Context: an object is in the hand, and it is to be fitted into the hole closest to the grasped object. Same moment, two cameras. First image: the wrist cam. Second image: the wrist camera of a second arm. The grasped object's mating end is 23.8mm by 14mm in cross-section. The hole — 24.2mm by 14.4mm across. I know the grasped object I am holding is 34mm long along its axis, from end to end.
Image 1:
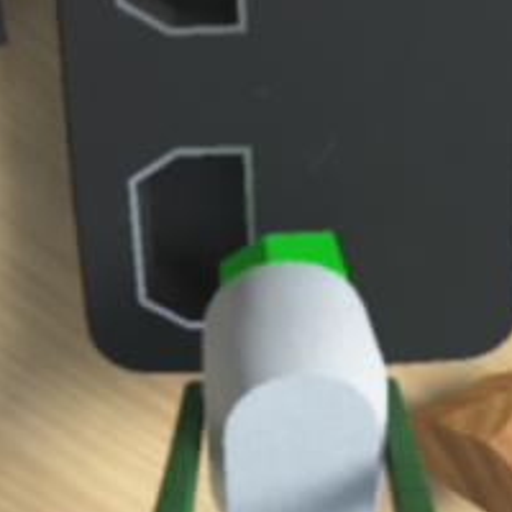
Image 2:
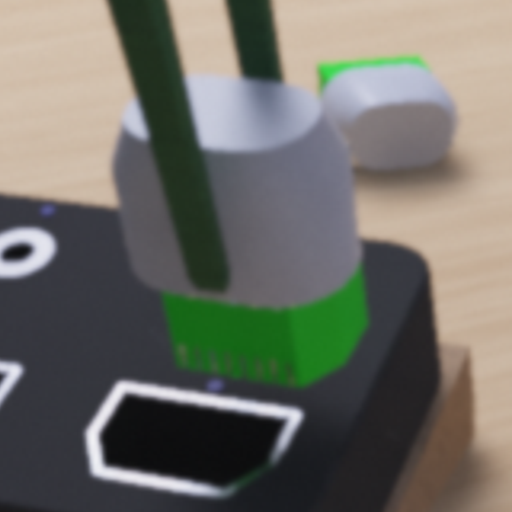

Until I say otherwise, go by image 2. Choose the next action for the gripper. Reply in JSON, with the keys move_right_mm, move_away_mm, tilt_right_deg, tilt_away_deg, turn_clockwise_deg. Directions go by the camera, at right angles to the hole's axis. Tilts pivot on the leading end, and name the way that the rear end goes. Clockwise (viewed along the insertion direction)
{"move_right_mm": -12.1, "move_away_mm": -5.0, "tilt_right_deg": -2, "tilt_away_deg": -3, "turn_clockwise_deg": -1}
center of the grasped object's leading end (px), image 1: (277, 319)
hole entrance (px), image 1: (194, 241)
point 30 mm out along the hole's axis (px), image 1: (177, 350)
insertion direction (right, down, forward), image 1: [-0.02, -0.21, 0.98]
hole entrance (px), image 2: (184, 440)
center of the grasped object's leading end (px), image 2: (260, 344)
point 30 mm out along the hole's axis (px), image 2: (135, 254)
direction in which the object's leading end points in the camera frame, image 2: [0.08, 0.76, 0.65]
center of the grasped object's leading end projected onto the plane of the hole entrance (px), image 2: (271, 393)
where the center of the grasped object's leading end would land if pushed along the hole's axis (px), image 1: (275, 290)
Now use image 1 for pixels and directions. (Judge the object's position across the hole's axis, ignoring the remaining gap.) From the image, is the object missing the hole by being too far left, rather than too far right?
No
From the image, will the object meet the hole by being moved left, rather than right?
Yes
